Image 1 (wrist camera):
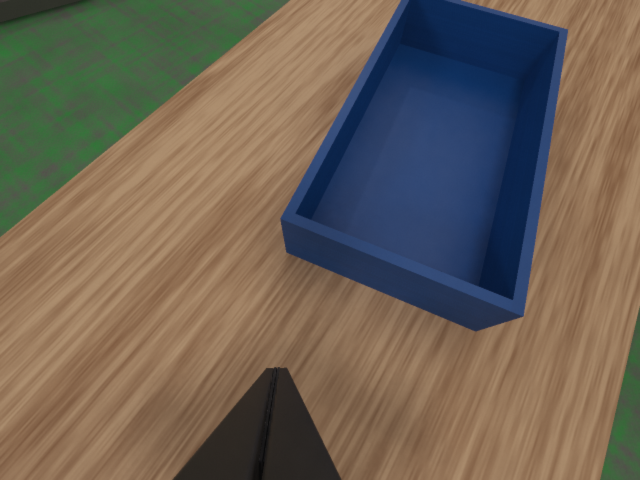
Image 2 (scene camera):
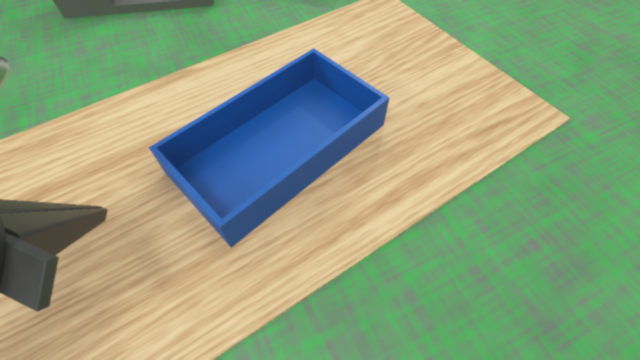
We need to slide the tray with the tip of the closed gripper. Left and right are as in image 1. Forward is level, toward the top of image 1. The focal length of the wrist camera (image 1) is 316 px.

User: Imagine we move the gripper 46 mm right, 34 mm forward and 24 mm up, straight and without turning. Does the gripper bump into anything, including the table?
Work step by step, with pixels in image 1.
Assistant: Path of the gripper's tip: (277, 376) to (435, 247)
Height above the table: 25 mm to 49 mm
Nothing is in the way.
Answer: No.
